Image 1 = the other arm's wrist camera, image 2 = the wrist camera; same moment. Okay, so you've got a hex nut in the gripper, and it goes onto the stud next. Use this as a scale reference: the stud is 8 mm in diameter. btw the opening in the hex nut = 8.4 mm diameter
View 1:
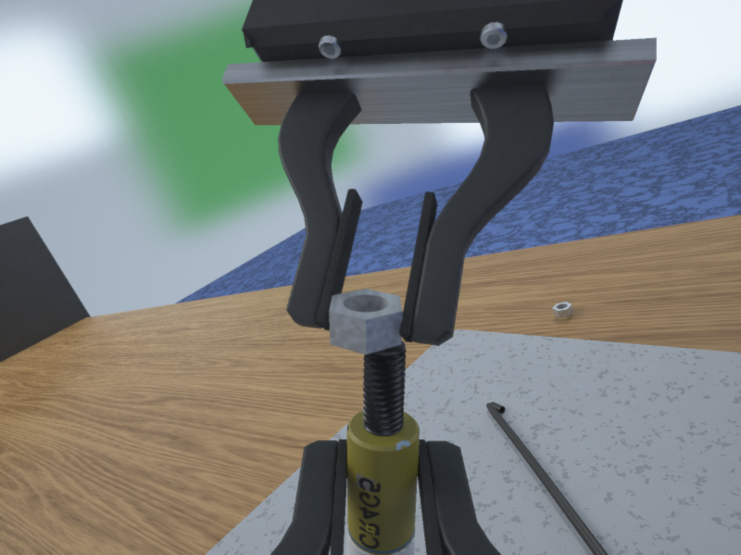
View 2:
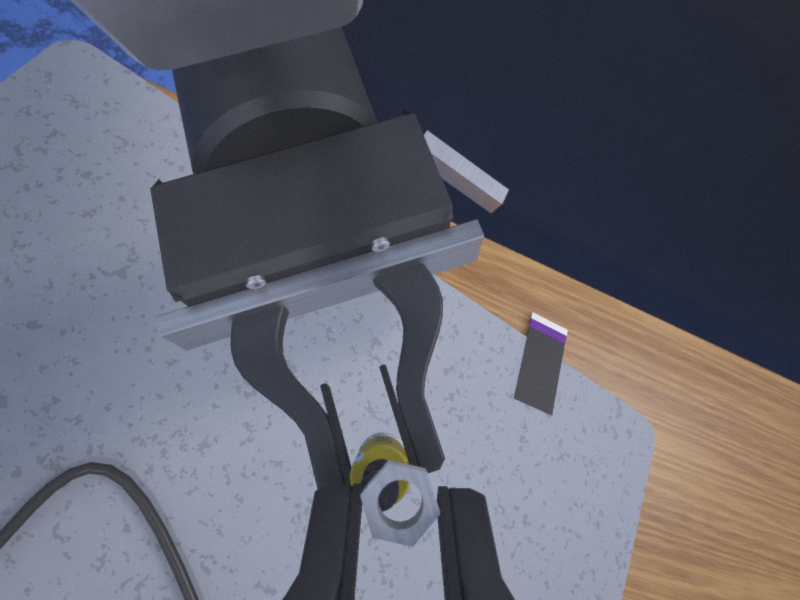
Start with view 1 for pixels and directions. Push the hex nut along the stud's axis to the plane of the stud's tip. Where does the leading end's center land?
(365, 338)
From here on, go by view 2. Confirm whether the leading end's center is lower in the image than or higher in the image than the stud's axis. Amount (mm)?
lower, 1 mm
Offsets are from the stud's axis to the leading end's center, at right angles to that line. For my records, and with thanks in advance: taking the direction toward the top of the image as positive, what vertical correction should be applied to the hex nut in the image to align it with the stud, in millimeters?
+1 mm
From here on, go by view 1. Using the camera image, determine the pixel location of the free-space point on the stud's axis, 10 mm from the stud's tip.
(386, 292)
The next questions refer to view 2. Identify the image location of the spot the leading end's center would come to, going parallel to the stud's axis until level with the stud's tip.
(399, 497)
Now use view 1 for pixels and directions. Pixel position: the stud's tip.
(384, 344)
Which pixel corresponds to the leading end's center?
(365, 336)
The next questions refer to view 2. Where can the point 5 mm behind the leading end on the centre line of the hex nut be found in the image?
(400, 502)
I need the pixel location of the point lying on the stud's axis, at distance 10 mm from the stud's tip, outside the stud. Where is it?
(377, 503)
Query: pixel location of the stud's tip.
(378, 491)
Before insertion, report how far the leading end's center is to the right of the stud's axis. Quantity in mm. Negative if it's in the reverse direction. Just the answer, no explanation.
+4
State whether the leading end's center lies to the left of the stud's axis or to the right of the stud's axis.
right
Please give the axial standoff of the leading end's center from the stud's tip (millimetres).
0 mm
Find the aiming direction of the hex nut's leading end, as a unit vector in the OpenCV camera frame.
[-0.01, 0.22, 0.97]
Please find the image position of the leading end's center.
(399, 498)
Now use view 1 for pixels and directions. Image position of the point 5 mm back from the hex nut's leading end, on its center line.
(365, 312)
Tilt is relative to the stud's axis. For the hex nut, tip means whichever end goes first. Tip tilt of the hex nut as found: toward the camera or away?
As found, the tip is tilted 2° away from the camera.
